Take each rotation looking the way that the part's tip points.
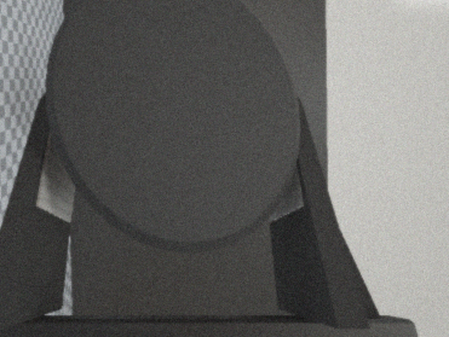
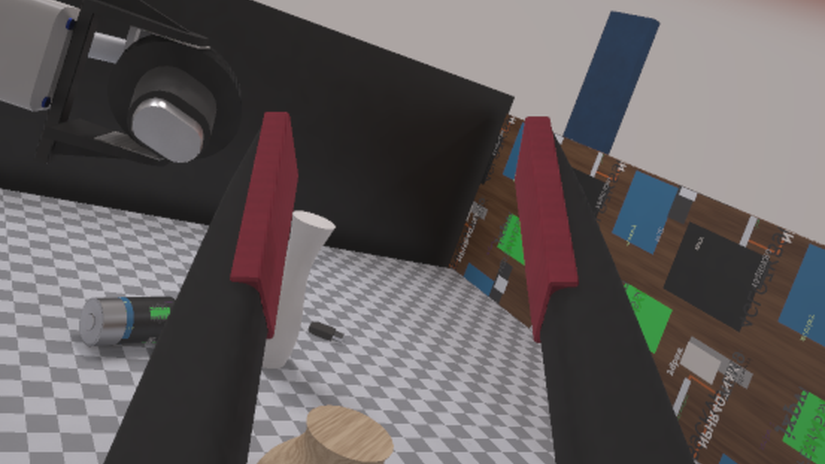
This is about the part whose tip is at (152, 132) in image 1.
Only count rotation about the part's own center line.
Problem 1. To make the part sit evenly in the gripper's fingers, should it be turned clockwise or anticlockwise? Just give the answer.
clockwise

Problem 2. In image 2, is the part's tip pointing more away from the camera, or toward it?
toward

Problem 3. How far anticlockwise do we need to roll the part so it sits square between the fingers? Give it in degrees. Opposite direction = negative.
-20
